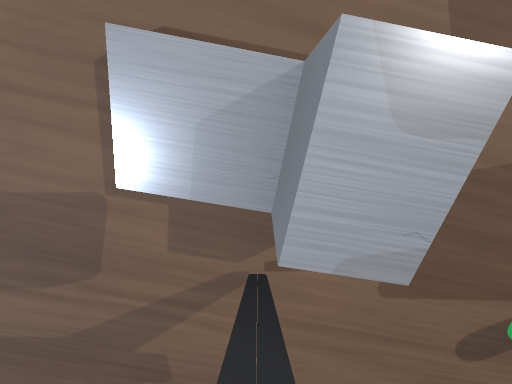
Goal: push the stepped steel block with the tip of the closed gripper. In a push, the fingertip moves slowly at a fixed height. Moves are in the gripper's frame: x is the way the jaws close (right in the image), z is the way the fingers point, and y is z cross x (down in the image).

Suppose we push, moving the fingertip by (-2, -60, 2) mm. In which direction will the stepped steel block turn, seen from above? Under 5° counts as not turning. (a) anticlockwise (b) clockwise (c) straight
b
